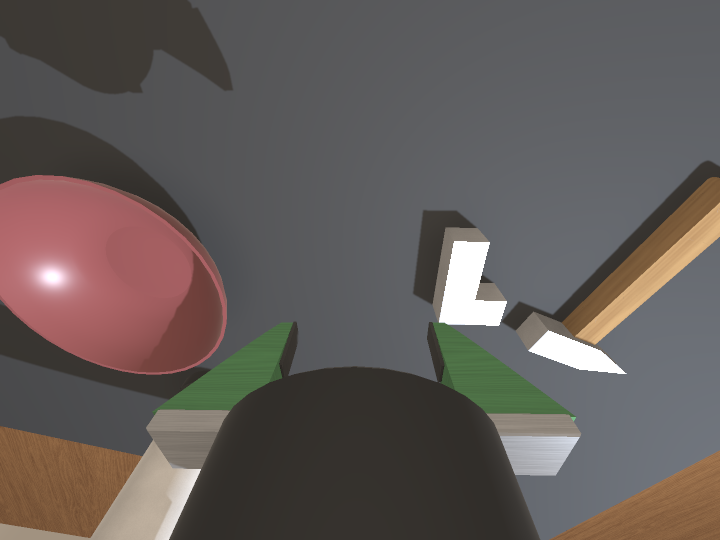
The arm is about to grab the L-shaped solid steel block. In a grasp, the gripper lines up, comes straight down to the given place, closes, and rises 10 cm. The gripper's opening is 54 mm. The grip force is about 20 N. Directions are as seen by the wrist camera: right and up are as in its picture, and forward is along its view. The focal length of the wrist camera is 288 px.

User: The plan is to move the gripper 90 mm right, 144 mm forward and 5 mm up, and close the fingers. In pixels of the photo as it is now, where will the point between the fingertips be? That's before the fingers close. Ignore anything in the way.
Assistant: (458, 291)

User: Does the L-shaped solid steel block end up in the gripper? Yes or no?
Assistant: Yes

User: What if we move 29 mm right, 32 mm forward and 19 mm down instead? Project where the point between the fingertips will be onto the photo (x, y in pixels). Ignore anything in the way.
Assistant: (417, 352)

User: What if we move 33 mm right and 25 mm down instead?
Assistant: (440, 390)
